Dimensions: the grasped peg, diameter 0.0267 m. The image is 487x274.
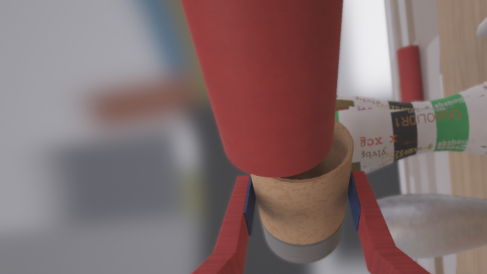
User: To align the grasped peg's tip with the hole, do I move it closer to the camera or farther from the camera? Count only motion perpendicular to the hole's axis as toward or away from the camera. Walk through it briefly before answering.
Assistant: Tip at (278, 136), hole at (299, 142)
Gap along the axis ≈ 11.5 mm
Pushed straight in, it lands at (282, 168)
Its miss has a component of 25.0 px closer to the camera
Scale that way ≈ 2.47 px/mm
Offset = 25.0 / 2.47 = 10.1 mm
Answer: farther

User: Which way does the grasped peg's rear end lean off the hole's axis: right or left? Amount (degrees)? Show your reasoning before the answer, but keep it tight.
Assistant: Tip at (278, 136)
20 mm back along its center line: (270, 58)
If it were straight, that would be at (270, 58)
The difference has a component of 0.3 px right
At about 5.13 px/mm, that's 0.3 / 5.13 = 0.1 mm
Its rear end leans asin(0.1 / 20) = 0° that way
Answer: 0°

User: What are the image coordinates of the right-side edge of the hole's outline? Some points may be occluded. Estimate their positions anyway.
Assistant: (348, 138)

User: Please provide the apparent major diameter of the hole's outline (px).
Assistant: 99 px

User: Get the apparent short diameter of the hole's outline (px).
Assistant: 67 px

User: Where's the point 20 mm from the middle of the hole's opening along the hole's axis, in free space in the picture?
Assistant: (296, 82)

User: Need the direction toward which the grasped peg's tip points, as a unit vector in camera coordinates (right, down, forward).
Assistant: [0.04, 0.67, 0.74]

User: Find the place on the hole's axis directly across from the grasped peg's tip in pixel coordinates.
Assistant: (297, 110)
